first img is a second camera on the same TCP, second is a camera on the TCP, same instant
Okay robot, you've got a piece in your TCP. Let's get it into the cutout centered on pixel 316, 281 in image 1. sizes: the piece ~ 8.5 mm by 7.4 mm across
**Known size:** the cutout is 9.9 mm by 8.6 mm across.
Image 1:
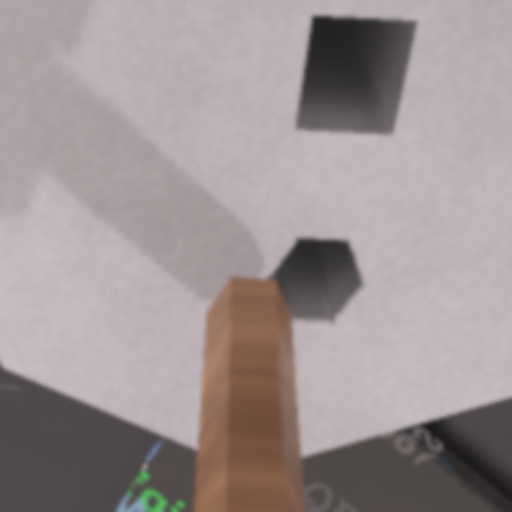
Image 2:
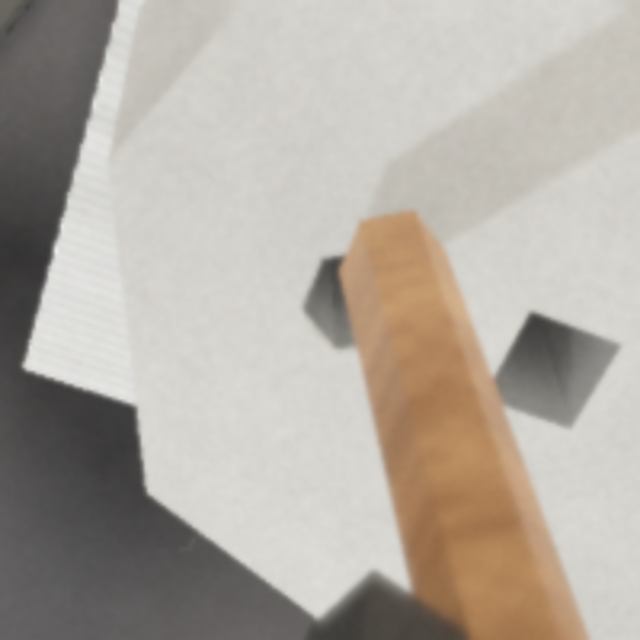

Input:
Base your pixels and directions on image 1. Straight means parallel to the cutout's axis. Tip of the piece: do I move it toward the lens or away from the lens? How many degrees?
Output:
Toward the lens, 3°

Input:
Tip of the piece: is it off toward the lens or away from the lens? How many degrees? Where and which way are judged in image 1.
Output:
Away from the lens, 3°

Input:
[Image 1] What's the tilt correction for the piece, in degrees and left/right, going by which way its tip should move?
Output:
3° left
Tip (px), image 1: (249, 314)
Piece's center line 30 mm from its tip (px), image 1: (249, 478)
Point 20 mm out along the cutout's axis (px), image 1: (339, 382)
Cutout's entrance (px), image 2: (358, 302)
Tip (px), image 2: (392, 259)
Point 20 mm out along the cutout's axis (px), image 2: (369, 428)
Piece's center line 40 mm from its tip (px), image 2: (476, 544)
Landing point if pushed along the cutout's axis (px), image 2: (387, 222)
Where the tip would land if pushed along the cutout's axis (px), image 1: (244, 283)
